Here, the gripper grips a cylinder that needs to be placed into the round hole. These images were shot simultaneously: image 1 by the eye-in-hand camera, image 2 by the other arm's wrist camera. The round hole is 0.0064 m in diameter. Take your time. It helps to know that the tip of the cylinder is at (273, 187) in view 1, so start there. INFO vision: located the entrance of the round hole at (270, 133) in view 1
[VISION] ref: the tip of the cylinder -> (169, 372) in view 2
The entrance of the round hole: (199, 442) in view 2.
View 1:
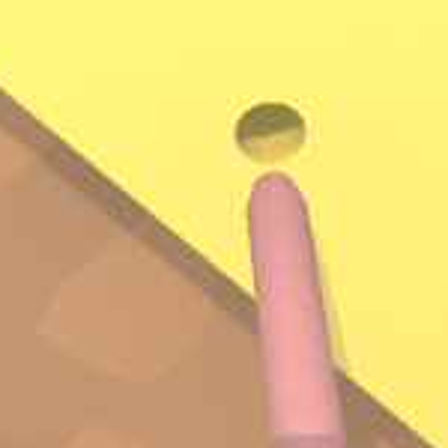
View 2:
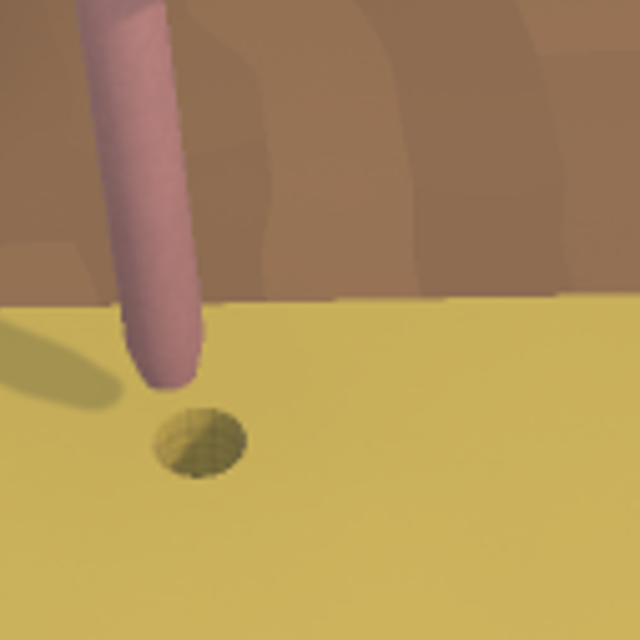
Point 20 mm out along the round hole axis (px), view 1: (292, 261)
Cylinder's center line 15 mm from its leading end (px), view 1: (289, 305)
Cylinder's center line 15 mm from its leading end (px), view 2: (146, 196)
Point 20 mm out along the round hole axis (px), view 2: (196, 225)
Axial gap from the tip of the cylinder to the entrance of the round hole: 4.8 mm
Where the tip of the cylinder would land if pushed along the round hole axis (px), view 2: (170, 421)
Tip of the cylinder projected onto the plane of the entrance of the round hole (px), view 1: (269, 160)

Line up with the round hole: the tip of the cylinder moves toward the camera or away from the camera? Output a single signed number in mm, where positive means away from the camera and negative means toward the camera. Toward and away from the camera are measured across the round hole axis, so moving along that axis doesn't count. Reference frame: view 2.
-2.0

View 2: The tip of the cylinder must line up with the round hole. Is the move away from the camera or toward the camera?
Toward

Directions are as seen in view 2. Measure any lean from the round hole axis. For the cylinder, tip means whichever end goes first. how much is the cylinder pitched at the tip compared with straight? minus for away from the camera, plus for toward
+5°

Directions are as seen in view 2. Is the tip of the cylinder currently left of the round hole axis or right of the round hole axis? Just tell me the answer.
Left

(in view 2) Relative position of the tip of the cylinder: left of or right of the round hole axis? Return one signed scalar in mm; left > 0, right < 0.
1.9

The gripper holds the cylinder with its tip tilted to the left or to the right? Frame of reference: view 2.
The tip is tilted to the right.

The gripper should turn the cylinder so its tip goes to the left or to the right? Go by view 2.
So the tip goes to the left.

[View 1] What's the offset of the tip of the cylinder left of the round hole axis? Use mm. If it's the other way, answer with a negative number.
0.5

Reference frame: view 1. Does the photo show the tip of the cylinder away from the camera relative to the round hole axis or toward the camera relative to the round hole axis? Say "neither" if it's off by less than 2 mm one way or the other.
Away

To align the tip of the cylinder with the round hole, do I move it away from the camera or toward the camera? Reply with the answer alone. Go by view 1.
Toward
